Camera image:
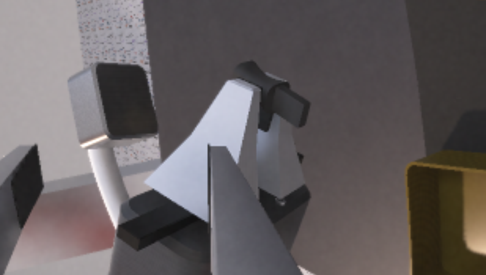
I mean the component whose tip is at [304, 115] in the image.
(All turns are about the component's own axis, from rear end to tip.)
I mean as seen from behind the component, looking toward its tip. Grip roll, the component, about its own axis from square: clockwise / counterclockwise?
clockwise
